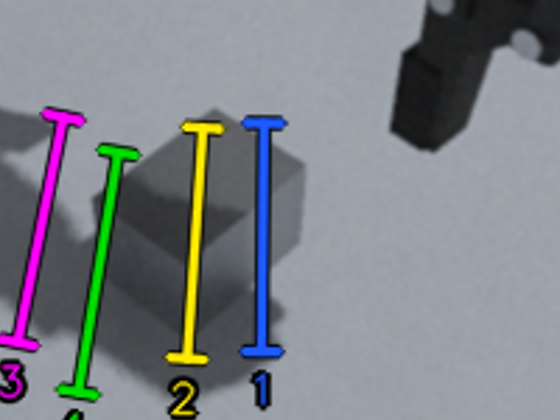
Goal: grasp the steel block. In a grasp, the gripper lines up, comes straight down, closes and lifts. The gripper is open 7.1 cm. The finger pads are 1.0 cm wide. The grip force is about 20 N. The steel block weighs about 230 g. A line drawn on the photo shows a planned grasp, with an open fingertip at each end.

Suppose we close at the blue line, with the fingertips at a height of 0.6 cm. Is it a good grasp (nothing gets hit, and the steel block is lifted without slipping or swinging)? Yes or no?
No
